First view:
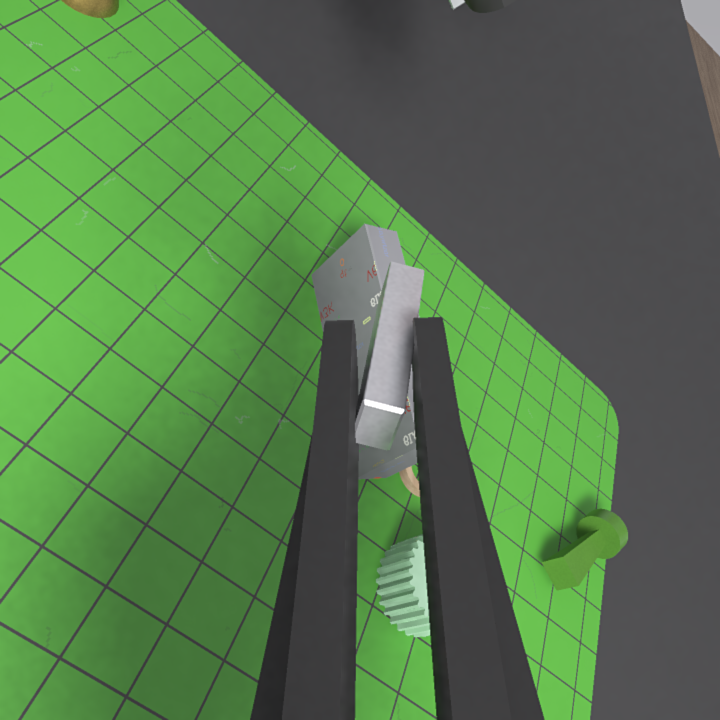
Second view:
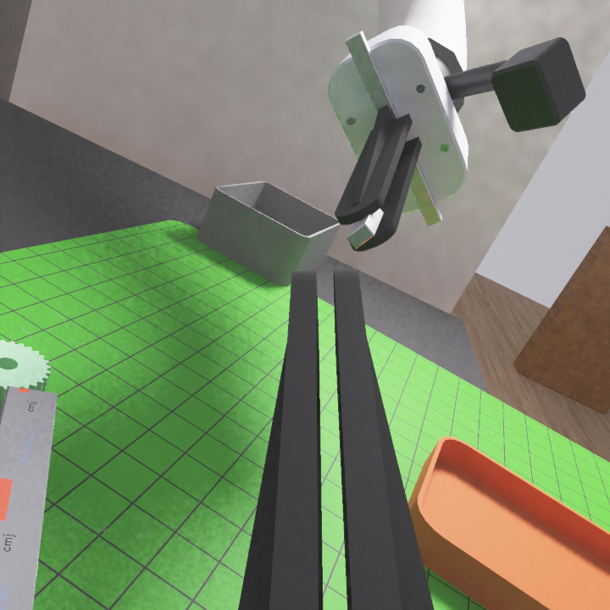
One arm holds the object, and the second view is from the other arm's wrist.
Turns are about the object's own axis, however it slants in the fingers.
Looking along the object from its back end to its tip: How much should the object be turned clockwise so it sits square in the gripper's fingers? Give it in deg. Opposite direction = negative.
-14.6
